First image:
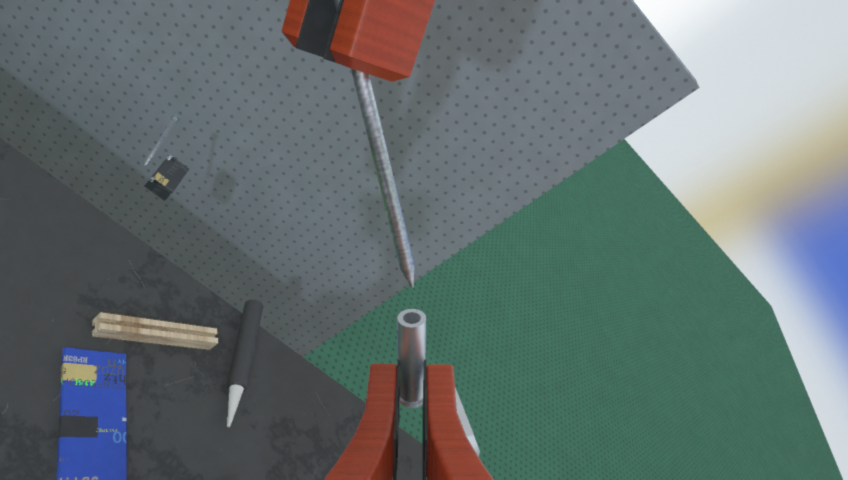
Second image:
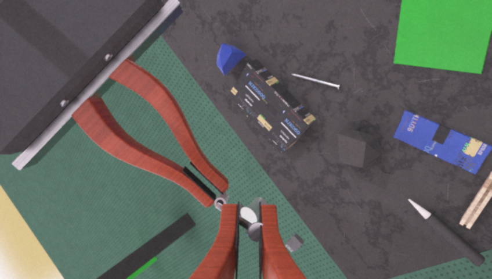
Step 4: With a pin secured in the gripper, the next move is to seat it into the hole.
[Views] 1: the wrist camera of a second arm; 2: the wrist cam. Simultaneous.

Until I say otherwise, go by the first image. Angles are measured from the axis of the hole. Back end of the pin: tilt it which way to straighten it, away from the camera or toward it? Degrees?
Toward the camera, 14°
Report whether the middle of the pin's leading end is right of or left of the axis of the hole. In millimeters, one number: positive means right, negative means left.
0
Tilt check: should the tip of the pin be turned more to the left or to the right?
left
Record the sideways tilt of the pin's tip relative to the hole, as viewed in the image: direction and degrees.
Right, 12°
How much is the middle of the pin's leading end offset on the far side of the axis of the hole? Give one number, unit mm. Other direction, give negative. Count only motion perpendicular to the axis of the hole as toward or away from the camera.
-2
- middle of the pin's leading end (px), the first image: (412, 287)
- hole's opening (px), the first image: (411, 317)
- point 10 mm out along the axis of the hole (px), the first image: (411, 283)
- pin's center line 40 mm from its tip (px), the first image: (368, 108)
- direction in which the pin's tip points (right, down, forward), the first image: [0.21, 0.92, 0.33]
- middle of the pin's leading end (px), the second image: (216, 204)
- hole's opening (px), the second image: (220, 203)
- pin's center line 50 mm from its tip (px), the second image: (243, 222)
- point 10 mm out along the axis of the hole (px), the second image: (218, 206)
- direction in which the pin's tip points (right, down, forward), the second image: [-0.31, 0.01, 0.95]
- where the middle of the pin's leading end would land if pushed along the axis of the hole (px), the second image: (217, 201)
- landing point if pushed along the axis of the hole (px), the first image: (412, 322)
